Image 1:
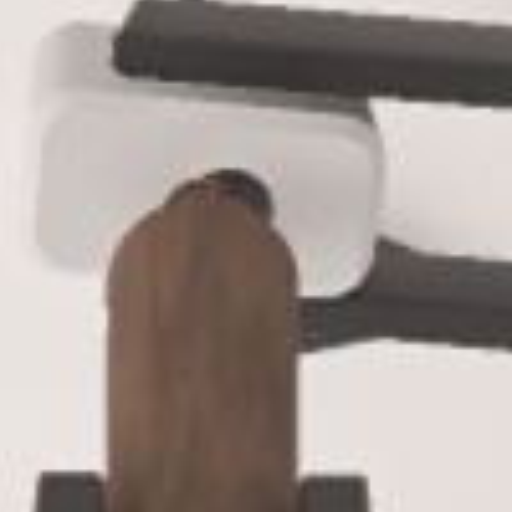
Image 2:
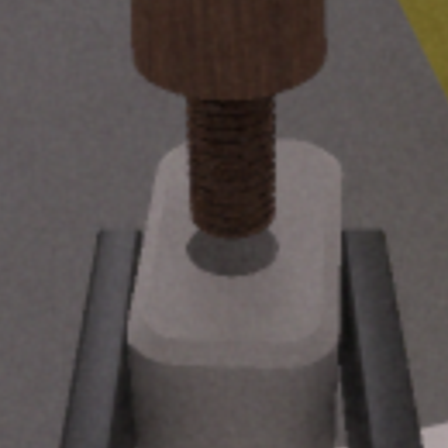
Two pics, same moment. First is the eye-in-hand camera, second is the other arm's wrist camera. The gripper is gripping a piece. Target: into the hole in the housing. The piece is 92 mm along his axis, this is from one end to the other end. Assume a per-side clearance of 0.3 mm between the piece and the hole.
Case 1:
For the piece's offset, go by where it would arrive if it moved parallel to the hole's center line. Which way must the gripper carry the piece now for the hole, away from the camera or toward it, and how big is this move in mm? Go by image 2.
Toward the camera, 3.1 mm.
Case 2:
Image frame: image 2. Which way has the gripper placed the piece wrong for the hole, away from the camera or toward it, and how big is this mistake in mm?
Away from the camera, 3.1 mm.
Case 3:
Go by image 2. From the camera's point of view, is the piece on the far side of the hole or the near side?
The far side
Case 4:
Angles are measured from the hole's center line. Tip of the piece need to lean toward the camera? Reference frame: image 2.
No
